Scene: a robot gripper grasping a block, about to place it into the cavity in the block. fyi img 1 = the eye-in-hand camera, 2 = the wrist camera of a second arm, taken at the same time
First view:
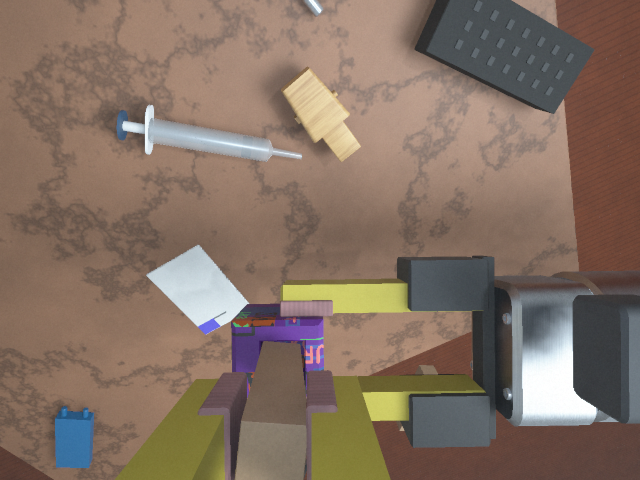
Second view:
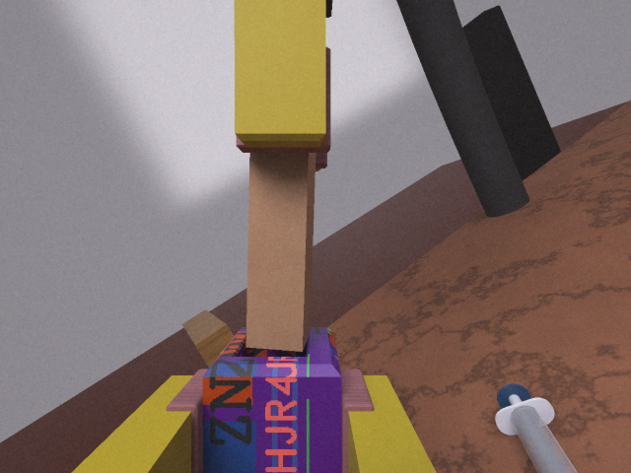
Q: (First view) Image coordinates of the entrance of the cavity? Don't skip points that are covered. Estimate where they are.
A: (282, 363)
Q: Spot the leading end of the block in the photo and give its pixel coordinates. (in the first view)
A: (279, 360)
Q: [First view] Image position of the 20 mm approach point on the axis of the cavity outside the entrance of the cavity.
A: (278, 380)
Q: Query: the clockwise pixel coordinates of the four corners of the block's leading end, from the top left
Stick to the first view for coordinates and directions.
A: (263, 340), (300, 343), (296, 380), (259, 377)
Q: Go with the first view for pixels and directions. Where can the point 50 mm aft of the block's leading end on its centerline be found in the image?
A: (276, 407)
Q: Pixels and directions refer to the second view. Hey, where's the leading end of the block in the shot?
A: (280, 340)
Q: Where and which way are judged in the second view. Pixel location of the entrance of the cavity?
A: (274, 345)
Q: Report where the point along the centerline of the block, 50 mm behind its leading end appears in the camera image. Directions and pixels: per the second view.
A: (284, 174)
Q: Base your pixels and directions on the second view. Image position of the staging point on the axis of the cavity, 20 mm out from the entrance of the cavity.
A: (274, 279)
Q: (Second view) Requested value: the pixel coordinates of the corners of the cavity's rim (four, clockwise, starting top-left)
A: (247, 335), (307, 335), (306, 356), (234, 356)
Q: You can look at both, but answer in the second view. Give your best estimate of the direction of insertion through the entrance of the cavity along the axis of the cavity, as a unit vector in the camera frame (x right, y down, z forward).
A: [0.00, 1.00, 0.02]
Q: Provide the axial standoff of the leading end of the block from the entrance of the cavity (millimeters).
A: 1.2 mm
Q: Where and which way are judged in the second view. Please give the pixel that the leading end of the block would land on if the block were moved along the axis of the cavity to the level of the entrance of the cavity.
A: (280, 344)
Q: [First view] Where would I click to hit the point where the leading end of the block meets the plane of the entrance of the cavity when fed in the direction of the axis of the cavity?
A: (280, 359)
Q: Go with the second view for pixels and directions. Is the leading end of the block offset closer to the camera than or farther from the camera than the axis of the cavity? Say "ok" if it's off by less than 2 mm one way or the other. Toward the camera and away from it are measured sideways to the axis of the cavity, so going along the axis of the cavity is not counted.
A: ok
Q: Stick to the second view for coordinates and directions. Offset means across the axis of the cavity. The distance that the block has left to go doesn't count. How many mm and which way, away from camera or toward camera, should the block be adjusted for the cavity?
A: 0.9 mm toward the camera.
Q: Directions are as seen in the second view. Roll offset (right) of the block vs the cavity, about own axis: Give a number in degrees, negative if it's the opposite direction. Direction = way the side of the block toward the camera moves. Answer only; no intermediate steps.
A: -7
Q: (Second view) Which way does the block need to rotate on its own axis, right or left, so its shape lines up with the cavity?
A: Right
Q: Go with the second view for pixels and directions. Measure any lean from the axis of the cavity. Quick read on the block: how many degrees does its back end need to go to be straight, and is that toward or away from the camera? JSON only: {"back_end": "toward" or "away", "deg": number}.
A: {"back_end": "away", "deg": 4}
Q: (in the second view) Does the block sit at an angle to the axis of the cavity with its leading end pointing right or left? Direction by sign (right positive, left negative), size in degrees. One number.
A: -1
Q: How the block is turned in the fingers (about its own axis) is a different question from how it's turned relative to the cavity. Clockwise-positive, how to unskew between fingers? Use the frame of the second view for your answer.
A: -7°
